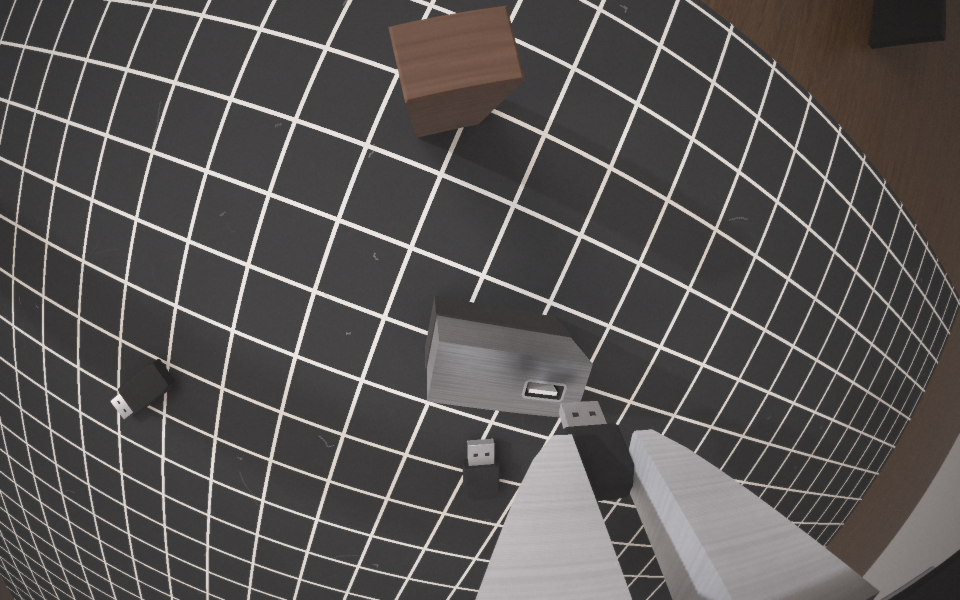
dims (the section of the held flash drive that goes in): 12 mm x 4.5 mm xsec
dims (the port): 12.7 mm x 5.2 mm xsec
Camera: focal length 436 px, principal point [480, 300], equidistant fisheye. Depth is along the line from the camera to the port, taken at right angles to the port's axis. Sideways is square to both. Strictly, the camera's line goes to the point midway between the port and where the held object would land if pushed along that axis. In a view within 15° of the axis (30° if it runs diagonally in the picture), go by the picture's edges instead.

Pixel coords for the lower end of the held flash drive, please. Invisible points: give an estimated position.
[578, 406]
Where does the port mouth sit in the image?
[544, 391]
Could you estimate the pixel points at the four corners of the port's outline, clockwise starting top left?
[527, 381], [564, 386], [560, 400], [523, 395]
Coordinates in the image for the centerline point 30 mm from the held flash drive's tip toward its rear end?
[604, 483]
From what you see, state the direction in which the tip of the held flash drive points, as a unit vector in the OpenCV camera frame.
[-0.07, -0.49, 0.87]
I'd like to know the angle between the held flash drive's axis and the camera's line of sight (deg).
46 deg
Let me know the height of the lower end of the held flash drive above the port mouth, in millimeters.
9.6 mm
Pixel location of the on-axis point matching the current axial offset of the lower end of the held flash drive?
[552, 405]
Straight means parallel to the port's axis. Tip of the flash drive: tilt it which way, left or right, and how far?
9° to the left
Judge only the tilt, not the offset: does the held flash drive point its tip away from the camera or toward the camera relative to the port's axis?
Toward
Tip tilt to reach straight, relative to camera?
10° away from the camera.
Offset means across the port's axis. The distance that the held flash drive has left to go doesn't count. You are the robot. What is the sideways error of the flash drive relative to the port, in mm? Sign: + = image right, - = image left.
+6.7 mm
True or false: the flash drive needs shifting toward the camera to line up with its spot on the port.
True
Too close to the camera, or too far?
Too far.
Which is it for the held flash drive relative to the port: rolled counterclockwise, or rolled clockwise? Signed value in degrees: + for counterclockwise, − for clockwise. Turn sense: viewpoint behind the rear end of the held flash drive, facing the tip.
11
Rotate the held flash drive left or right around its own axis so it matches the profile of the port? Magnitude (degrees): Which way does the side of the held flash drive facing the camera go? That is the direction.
Right, 11 deg
